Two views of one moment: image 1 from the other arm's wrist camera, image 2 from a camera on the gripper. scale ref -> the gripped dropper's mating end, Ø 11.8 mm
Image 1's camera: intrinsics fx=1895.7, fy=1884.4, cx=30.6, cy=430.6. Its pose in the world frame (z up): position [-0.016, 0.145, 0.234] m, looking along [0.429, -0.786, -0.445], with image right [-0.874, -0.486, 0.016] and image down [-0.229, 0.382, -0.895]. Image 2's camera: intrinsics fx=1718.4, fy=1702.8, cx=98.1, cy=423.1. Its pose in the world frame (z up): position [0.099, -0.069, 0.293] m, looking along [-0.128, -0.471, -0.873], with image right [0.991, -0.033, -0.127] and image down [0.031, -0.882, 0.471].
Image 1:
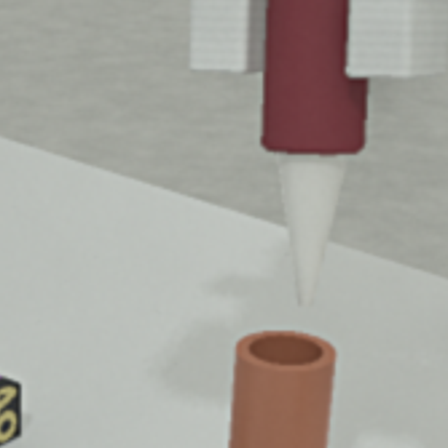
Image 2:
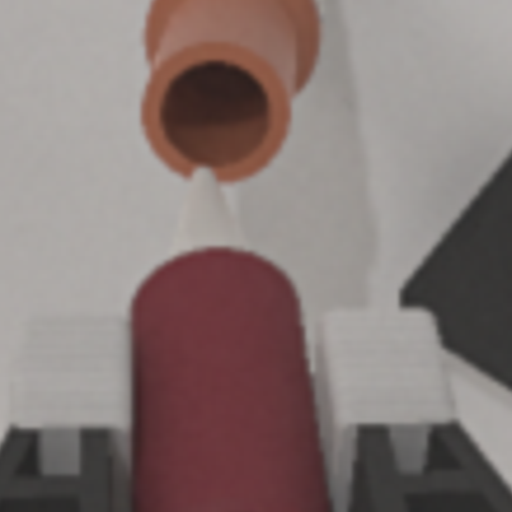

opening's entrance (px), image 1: (285, 350)
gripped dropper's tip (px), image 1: (305, 305)
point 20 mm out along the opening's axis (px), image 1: (295, 238)
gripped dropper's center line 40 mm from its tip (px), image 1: (316, 62)
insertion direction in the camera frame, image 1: [-0.02, 0.90, 0.44]
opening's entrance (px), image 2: (215, 114)
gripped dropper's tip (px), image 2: (203, 175)
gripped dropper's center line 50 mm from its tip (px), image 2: (228, 474)
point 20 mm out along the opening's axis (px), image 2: (201, 175)
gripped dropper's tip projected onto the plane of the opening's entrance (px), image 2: (207, 156)
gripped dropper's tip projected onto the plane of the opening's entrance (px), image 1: (302, 341)

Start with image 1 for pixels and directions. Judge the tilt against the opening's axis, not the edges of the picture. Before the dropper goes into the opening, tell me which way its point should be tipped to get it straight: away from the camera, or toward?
Away

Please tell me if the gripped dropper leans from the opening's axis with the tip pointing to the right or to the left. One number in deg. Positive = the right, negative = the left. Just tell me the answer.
+2

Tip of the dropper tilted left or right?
Right

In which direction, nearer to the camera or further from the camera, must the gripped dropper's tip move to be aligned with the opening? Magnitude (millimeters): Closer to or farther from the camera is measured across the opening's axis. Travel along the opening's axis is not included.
nearer, 4.3 mm

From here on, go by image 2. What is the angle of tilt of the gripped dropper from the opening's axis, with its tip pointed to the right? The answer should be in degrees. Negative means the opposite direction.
-9

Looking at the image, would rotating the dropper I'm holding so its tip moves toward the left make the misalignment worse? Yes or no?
Yes
